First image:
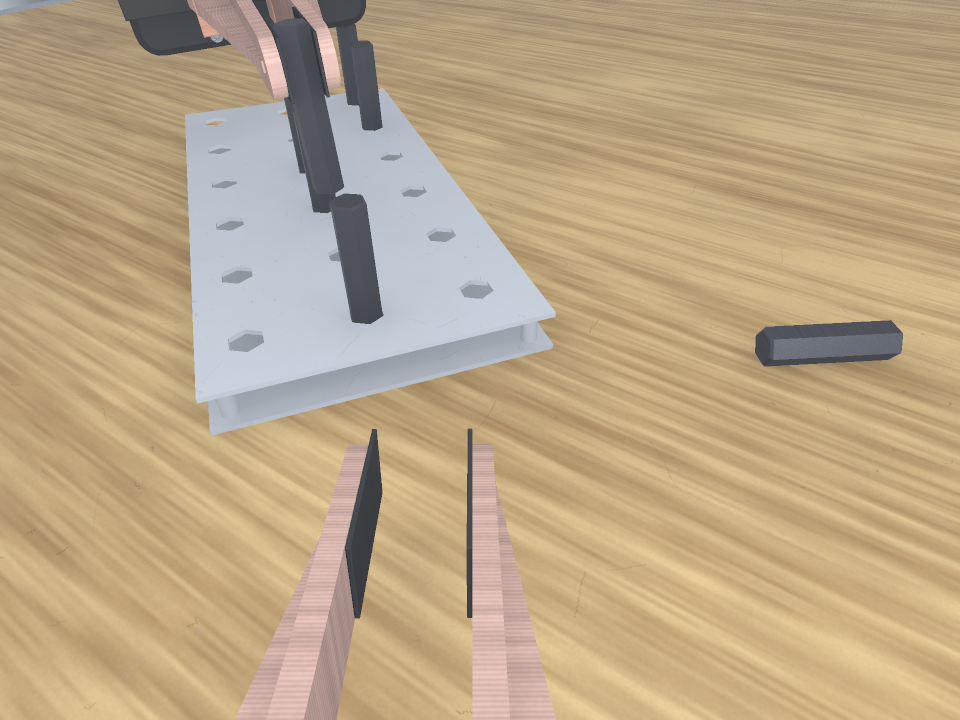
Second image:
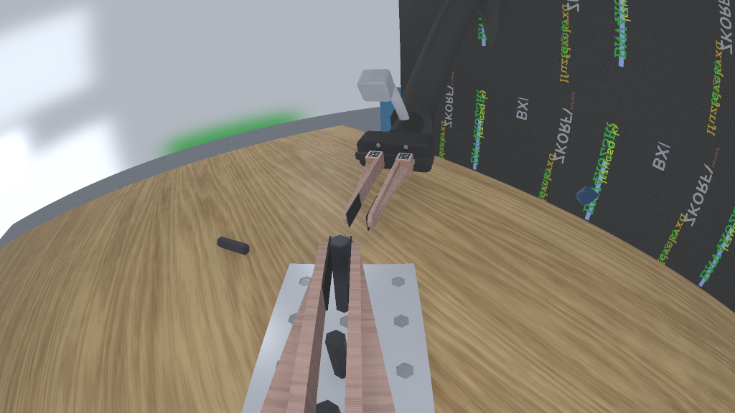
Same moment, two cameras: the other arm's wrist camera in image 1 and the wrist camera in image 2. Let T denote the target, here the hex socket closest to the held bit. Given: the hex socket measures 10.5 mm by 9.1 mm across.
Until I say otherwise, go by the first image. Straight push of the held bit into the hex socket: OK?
Not yet. Tilt the held bit's top 3° right, pivoting on its tip. Twist it 7° clockwise, as seen from its top. Shift the held bit 0.6 mm right and 4.6 mm toward the camera. Then guide it straight in.
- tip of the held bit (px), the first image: (329, 189)
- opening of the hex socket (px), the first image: (343, 253)
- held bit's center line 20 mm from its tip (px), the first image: (314, 124)
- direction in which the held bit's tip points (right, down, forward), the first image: [0.06, 0.74, 0.66]
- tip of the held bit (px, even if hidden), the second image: (344, 306)
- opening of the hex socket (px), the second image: (347, 321)
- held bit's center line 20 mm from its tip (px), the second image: (342, 282)
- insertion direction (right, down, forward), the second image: [0.04, 0.87, 0.50]
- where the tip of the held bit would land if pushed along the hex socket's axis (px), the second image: (347, 327)
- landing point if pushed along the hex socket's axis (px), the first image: (339, 247)

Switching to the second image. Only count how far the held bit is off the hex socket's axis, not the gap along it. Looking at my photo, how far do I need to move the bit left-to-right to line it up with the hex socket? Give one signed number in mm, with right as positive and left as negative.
+0.7 mm

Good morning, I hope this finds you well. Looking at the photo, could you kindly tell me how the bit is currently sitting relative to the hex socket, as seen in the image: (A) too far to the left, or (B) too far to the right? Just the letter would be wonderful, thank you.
A
